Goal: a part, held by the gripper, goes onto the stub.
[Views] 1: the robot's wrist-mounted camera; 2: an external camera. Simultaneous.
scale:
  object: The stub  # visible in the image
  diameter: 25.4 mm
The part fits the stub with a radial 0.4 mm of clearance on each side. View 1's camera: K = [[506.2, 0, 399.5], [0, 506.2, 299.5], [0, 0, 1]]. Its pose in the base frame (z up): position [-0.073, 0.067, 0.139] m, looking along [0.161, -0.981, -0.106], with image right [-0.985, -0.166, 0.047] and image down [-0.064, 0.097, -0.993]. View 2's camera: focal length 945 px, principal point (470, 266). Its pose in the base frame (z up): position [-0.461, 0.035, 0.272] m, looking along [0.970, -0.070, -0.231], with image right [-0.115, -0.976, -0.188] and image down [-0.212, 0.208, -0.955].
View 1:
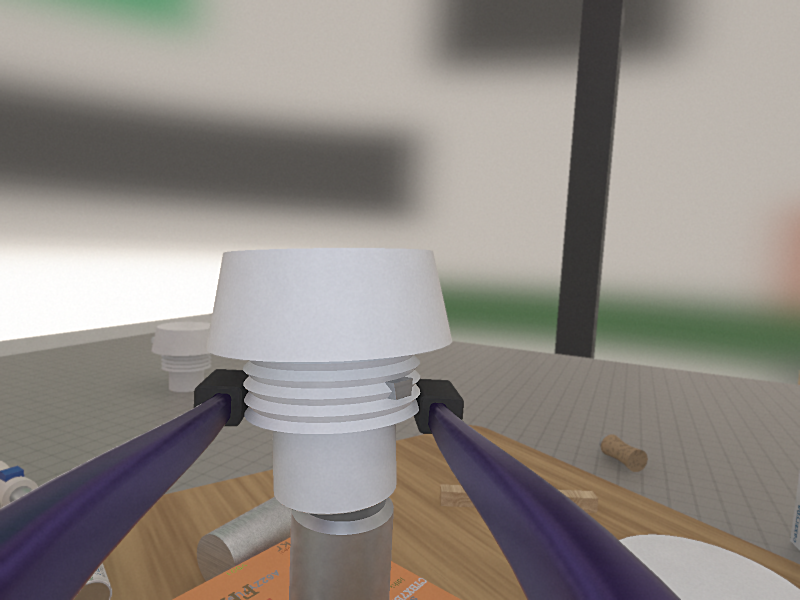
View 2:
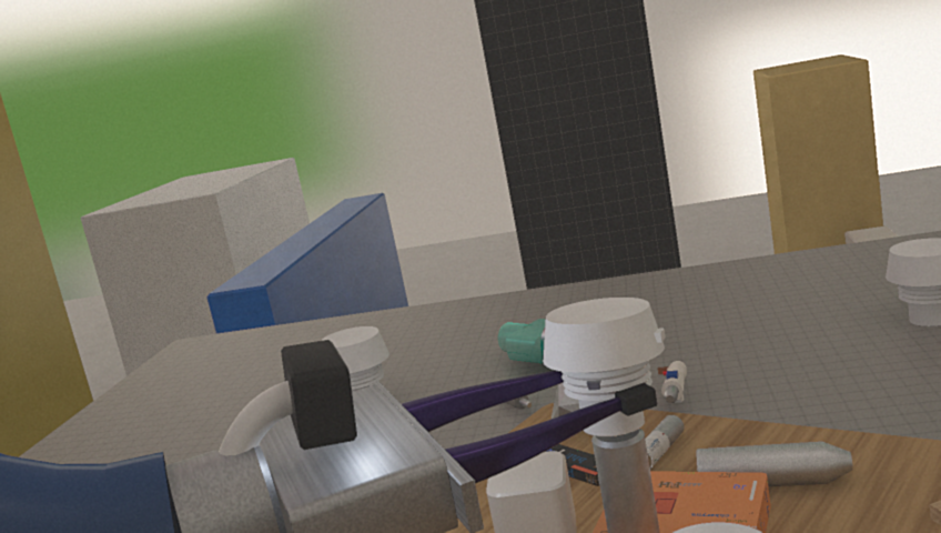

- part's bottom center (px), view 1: (336, 485)
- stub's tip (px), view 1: (343, 498)
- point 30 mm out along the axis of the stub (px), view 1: (347, 381)
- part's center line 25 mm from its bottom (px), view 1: (333, 386)
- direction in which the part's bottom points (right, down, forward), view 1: [0.01, 1.00, 0.06]
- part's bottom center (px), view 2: (613, 425)
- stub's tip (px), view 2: (617, 432)
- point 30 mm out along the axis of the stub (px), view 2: (607, 375)
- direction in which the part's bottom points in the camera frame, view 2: [0.16, 0.97, 0.16]
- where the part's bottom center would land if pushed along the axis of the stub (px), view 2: (614, 431)
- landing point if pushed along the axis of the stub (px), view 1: (335, 499)
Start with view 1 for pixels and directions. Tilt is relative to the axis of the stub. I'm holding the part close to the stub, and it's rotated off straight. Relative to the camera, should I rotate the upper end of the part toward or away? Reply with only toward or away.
toward
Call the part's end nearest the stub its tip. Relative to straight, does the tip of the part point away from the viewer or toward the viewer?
toward
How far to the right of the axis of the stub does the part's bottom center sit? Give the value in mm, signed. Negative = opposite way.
-1.9
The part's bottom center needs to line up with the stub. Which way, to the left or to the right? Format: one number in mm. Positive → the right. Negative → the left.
1.9
